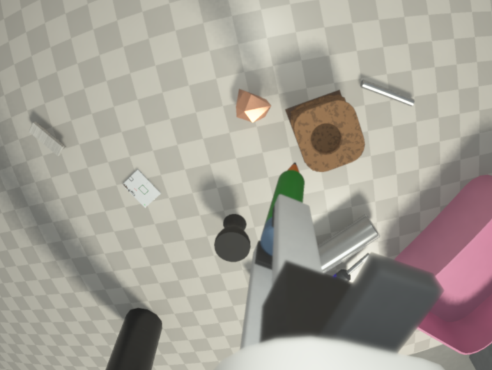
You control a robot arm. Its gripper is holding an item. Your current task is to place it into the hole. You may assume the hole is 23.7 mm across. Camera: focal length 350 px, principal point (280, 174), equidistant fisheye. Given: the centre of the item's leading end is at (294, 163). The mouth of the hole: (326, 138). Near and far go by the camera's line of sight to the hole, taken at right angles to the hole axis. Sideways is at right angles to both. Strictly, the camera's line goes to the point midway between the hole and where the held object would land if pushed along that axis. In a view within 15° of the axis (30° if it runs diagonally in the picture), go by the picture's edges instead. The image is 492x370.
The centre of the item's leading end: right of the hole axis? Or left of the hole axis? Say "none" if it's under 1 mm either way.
Left
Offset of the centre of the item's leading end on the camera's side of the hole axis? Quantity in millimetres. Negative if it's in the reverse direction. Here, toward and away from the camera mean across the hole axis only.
-7.1
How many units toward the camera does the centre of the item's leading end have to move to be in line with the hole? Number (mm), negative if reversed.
+7.1
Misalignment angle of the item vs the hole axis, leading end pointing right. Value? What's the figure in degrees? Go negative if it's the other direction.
+7
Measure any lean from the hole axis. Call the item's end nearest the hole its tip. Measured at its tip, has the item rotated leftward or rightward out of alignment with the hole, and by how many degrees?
Rightward, 7°
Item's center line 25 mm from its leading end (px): (292, 174)
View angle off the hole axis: 16°
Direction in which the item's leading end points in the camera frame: [0.10, -0.33, 0.94]
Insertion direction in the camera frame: [-0.03, -0.31, 0.95]
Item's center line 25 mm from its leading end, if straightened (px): (297, 173)
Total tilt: 8°
